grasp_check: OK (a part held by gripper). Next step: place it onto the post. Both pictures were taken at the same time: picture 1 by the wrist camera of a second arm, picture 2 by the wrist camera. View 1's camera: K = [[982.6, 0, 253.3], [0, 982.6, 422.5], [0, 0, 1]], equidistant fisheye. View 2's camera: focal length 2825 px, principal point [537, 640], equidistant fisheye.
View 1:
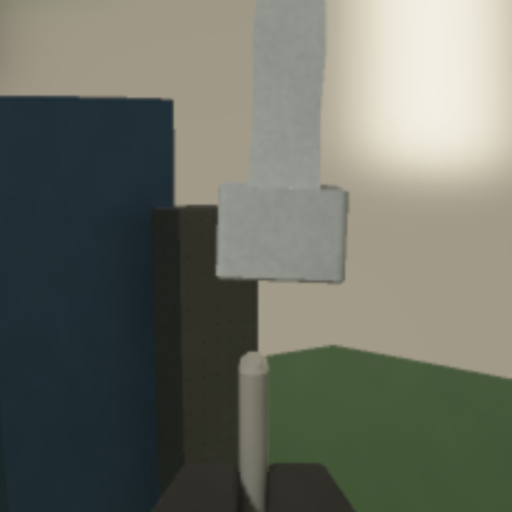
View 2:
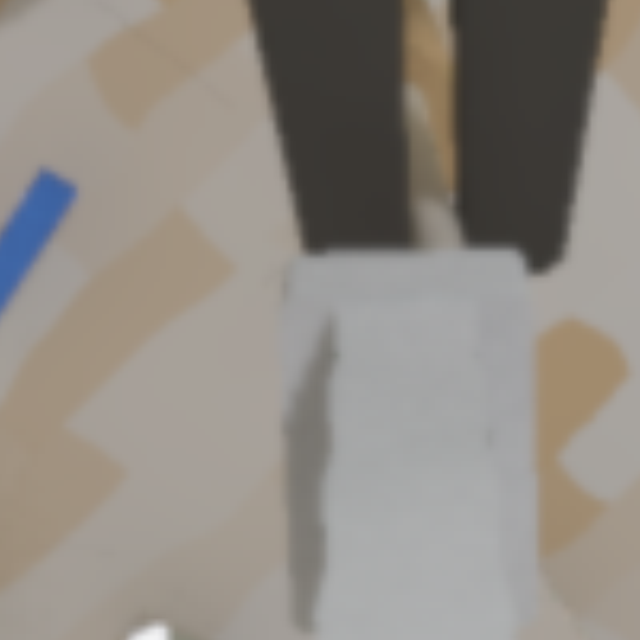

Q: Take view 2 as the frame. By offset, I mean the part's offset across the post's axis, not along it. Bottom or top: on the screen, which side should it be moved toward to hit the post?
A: top
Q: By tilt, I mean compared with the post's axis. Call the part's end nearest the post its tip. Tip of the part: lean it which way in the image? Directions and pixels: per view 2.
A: Left
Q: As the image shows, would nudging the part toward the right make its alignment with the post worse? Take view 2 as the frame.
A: No
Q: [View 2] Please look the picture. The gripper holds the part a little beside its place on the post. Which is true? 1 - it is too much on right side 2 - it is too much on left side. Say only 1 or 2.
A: 2
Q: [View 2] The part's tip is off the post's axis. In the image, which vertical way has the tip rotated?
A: Up
